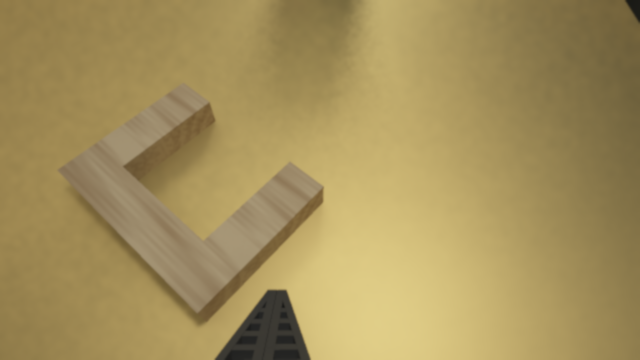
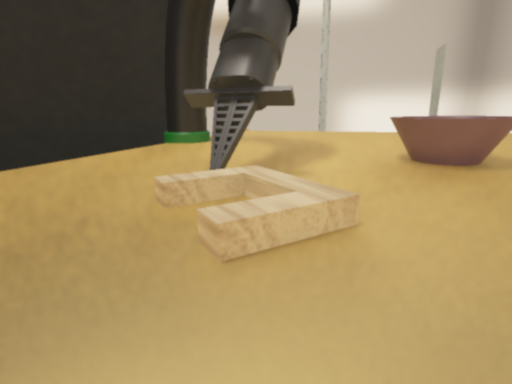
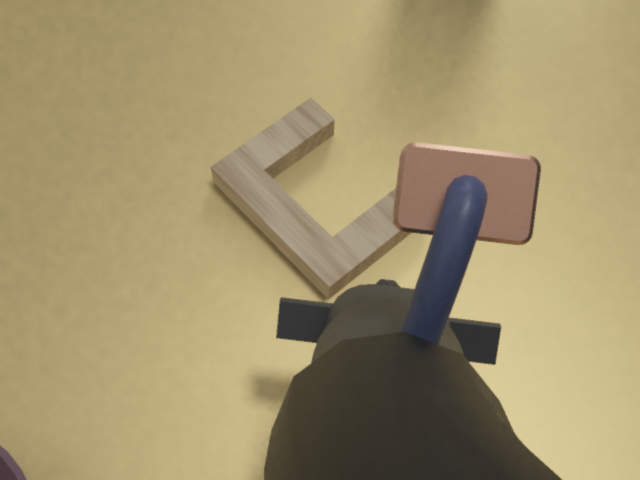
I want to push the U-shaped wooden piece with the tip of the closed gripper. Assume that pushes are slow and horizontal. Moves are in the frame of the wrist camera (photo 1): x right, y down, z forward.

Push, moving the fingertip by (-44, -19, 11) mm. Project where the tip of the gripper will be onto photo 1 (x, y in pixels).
(182, 248)

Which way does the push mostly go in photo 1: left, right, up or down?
left

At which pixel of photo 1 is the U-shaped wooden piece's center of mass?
(181, 196)

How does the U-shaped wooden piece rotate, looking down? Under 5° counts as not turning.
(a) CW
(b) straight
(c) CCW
a
